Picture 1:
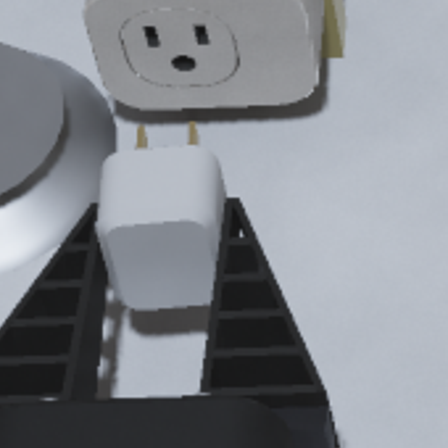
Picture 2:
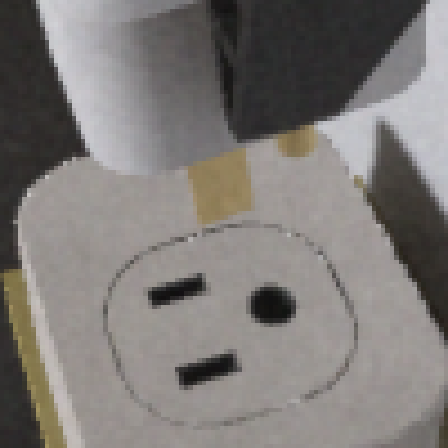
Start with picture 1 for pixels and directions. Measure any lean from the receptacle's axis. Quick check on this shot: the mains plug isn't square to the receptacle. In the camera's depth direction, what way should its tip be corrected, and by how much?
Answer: Toward the camera, 6°
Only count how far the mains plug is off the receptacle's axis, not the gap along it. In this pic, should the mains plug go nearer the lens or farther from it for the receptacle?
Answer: Nearer
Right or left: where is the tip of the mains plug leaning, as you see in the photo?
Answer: left
